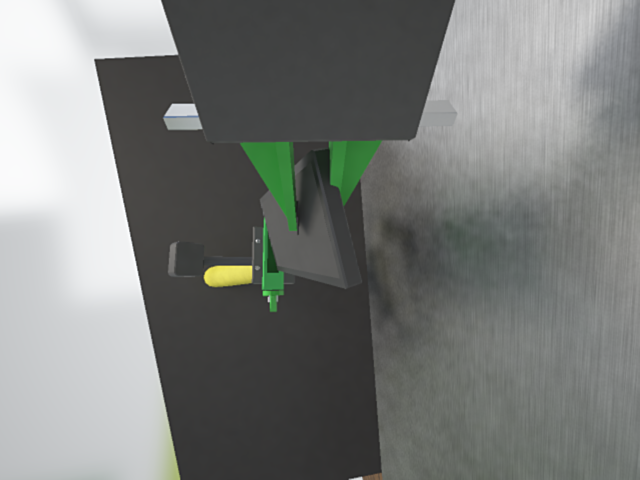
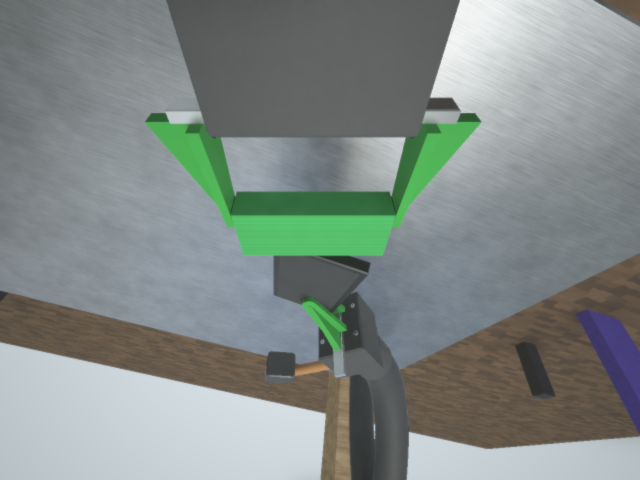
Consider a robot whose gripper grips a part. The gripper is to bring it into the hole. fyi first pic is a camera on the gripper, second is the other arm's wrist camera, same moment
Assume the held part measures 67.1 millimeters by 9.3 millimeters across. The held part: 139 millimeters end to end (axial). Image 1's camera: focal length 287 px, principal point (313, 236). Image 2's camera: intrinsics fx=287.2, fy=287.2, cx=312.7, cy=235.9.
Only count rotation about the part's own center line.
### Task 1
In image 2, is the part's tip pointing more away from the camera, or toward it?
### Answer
toward
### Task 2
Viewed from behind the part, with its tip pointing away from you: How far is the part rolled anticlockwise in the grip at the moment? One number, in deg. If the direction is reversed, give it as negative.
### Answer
14.1
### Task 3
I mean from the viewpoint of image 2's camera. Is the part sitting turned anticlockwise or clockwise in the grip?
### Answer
clockwise
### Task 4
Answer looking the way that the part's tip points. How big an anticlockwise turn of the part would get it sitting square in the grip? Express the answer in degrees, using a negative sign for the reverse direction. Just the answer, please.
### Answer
-14.1
